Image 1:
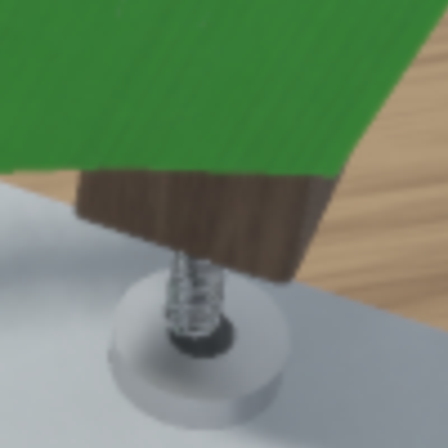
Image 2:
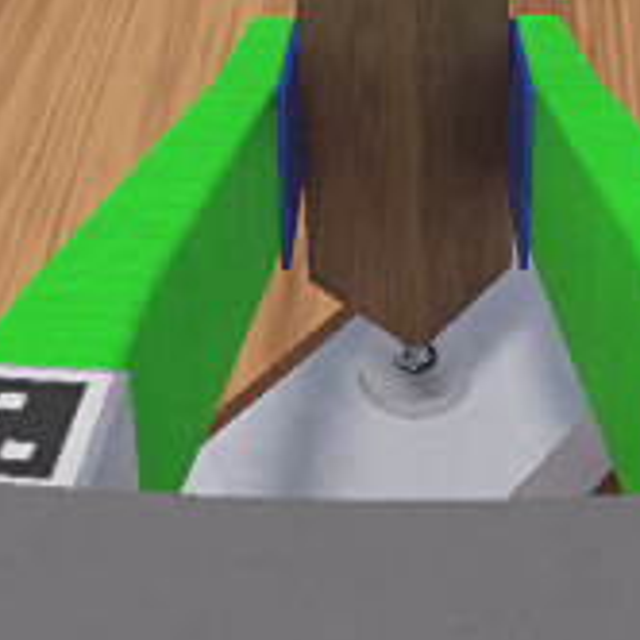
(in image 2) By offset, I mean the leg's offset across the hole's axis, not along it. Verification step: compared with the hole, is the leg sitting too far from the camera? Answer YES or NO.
NO
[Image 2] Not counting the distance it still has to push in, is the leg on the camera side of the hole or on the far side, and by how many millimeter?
On the camera side, 1.2 mm.
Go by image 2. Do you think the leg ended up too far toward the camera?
Yes
